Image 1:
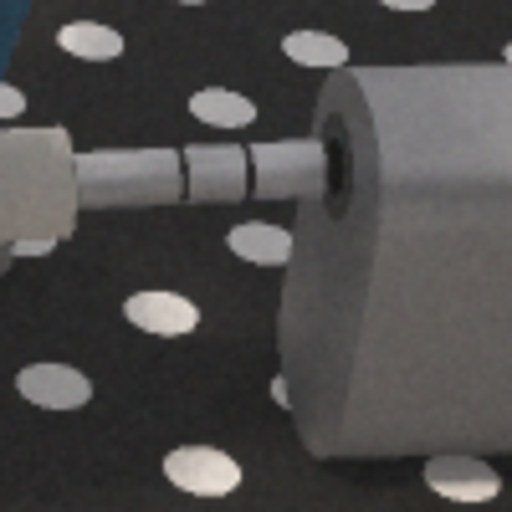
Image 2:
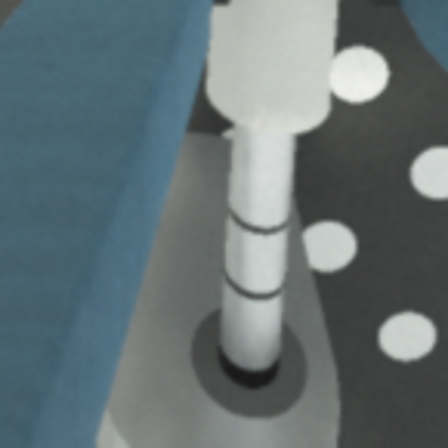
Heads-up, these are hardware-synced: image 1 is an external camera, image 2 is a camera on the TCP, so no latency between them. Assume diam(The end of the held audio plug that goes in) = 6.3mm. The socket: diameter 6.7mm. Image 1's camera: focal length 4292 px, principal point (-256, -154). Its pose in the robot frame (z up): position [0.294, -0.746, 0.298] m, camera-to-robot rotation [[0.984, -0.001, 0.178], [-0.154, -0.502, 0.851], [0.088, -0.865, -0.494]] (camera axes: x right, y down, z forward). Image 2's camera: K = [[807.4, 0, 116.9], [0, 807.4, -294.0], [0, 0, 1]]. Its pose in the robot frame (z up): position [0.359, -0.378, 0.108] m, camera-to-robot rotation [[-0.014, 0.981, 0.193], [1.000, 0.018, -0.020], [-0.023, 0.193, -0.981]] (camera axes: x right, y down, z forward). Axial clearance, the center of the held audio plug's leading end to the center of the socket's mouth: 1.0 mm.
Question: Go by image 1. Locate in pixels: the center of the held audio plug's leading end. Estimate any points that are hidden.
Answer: (327, 167)
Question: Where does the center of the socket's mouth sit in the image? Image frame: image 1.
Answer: (335, 167)
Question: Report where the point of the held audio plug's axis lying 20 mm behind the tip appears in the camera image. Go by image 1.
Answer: (152, 177)
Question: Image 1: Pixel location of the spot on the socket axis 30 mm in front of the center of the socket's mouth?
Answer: (76, 171)
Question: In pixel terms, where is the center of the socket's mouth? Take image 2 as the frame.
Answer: (248, 358)
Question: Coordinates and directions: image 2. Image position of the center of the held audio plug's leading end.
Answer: (248, 350)
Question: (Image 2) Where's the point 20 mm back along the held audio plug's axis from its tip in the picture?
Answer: (260, 182)
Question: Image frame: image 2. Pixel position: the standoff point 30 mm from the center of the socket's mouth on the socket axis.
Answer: (261, 115)
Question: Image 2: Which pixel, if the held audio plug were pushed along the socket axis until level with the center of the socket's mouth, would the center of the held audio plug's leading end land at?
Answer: (248, 357)
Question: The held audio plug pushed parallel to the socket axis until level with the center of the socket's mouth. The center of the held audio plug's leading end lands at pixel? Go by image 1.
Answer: (335, 167)
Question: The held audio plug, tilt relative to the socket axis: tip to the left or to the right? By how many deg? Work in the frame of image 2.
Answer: left, 0.8 degrees
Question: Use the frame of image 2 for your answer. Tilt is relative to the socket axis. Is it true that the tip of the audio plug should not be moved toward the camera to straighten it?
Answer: Yes
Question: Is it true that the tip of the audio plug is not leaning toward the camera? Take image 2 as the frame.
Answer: No
